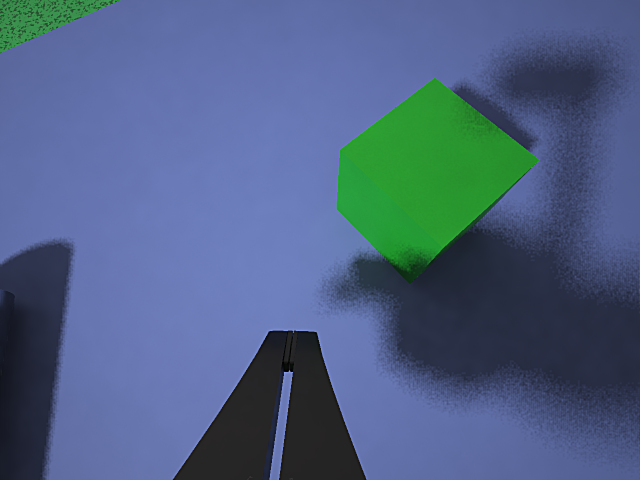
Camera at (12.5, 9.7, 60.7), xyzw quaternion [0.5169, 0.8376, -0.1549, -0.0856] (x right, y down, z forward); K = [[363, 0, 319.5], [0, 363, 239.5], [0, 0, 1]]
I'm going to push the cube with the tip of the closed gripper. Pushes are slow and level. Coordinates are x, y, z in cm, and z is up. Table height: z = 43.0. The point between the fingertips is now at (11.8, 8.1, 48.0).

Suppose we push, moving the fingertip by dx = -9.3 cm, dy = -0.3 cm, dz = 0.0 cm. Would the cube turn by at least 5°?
Yes
